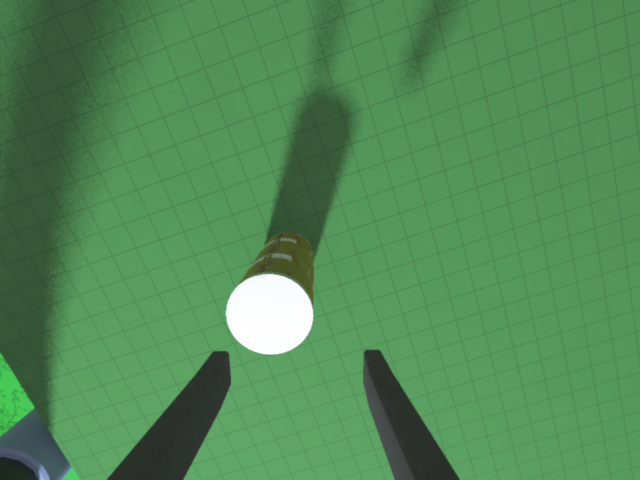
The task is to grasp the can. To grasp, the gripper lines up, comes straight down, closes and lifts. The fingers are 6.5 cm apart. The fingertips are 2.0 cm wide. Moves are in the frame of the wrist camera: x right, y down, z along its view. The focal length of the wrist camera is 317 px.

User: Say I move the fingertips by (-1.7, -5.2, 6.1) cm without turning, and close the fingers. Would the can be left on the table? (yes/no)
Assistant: yes

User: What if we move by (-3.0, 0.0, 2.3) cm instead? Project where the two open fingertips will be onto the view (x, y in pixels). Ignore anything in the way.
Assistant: (188, 351) and (304, 350)

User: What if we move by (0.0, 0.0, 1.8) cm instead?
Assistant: (239, 355) and (358, 354)

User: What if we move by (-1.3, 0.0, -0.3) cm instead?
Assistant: (200, 371) and (336, 370)

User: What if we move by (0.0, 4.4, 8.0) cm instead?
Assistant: (260, 384) and (348, 383)

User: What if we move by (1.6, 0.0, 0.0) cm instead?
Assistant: (263, 368) and (396, 367)

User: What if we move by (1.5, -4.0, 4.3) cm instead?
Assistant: (273, 277) and (377, 276)

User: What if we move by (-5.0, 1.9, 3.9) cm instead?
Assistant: (166, 373) and (273, 372)
